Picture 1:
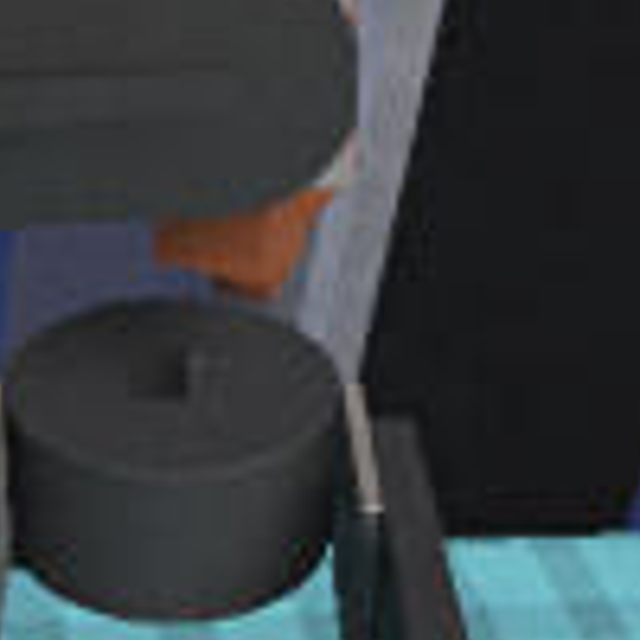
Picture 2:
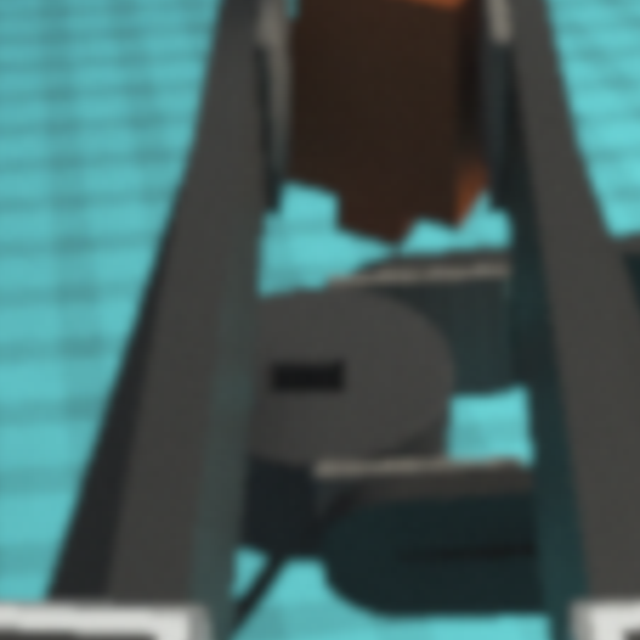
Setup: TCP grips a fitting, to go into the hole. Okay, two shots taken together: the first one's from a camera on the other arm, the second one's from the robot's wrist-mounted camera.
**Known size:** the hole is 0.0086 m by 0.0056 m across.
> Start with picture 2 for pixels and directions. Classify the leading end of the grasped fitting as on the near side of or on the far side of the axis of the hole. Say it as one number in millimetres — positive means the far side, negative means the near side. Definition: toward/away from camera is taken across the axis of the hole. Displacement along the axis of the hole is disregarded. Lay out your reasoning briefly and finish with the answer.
Picture 2: tip at [377, 230], hole at [306, 377]
Picture 1: tip at [257, 276], hole at [155, 373]
Let g be the gap along the axis, d the offset away from picture 2's camera, and s the offset to the right in picture 2
s ≈ 8.2 mm
In picture 2 it looks 15.6 mm out along the axis: 0.75 g + 0.66 d - 0.02 s = 15.6
In picture 1 it looks 8.4 mm across the axis (right is positive): 1.0 d + 0.04 s = 8.4
Solving: g = 13.9 mm, d = 8.1 mm
So: +8.1

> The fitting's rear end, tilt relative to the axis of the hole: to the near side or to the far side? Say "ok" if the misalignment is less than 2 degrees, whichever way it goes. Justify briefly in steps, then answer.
If it were straight, the fitting would be seen about 54° from end-on
It's seen about 54° from end-on
Its rear end leans 54 - 54 = 0°
So: ok

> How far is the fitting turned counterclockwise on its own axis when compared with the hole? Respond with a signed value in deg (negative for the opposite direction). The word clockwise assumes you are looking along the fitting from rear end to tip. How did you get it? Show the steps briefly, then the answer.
Across its tip, its midline runs from [343, 221] to [410, 240]
Matched to the hole, that would run from [340, 229] to [413, 231]
So it's rolled about 24° clockwise
So: -24

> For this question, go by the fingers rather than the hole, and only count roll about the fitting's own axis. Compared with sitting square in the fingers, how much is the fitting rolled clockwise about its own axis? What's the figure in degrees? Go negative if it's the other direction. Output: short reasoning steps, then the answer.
Across its tip, its midline runs from [343, 221] to [410, 240]
Square in the fingers, that would run from [340, 229] to [413, 231]
So it's rolled about 24° clockwise
So: +24
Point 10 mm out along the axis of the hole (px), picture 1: [155, 274]
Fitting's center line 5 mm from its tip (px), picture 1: [259, 223]
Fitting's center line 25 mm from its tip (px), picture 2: [386, 30]
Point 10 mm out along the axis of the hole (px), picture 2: [302, 307]
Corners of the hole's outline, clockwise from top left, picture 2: [268, 360], [346, 360], [345, 394], [265, 394]
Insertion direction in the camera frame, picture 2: [0.01, 0.90, 0.43]
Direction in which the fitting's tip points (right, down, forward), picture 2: [-0.03, 0.90, 0.42]
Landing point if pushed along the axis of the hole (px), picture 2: [378, 328]
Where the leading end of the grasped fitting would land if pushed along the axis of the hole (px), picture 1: [252, 420]
